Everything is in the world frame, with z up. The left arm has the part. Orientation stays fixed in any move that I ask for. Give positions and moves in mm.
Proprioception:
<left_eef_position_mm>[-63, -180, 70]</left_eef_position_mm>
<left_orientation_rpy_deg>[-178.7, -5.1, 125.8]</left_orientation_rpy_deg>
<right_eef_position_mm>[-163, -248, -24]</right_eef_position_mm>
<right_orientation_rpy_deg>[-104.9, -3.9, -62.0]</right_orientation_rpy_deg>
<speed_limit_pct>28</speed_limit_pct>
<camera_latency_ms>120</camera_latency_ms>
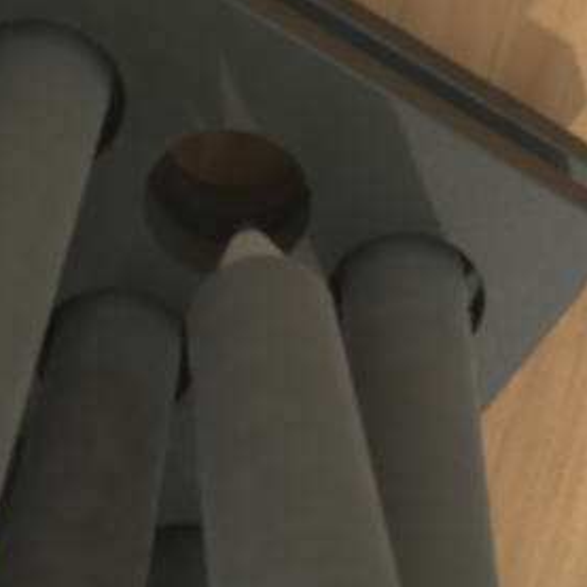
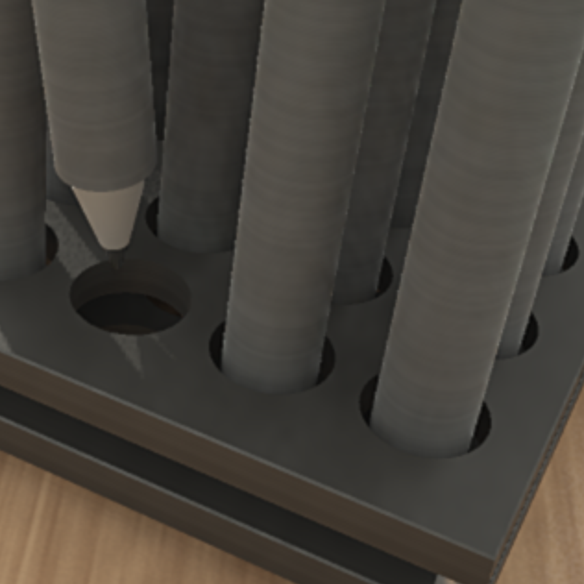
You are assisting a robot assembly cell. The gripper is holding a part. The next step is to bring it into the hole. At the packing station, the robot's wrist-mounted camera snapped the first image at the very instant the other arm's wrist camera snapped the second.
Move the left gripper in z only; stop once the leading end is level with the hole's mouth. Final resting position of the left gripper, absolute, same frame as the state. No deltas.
[-63, -180, 63]
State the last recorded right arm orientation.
[-104.9, -3.9, -62.0]
